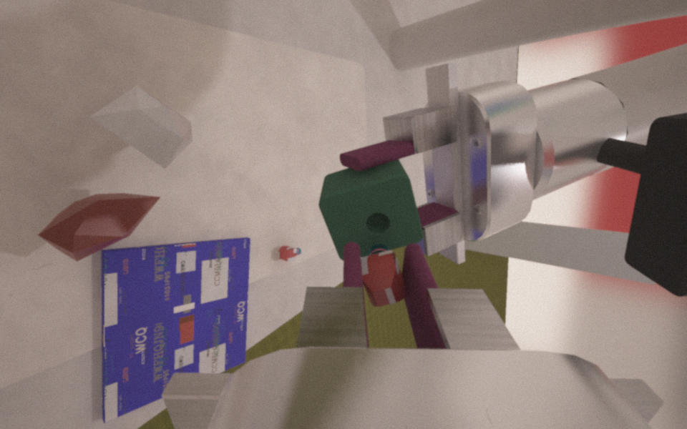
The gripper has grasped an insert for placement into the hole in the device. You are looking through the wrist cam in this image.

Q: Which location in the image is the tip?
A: (379, 252)
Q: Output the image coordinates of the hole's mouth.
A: (377, 223)
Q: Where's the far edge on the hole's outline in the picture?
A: (379, 233)
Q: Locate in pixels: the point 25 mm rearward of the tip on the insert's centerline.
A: (383, 291)
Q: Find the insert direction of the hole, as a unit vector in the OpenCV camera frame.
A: [0.01, -0.44, 0.90]
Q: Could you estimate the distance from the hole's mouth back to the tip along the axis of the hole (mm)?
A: 3 mm
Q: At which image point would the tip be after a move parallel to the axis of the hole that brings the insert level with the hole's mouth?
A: (378, 248)
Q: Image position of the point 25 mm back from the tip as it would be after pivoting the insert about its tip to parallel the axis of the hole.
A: (385, 290)
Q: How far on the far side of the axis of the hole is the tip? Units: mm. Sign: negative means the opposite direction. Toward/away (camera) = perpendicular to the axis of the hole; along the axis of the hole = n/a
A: 13
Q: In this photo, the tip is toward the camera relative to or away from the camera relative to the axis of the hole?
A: away
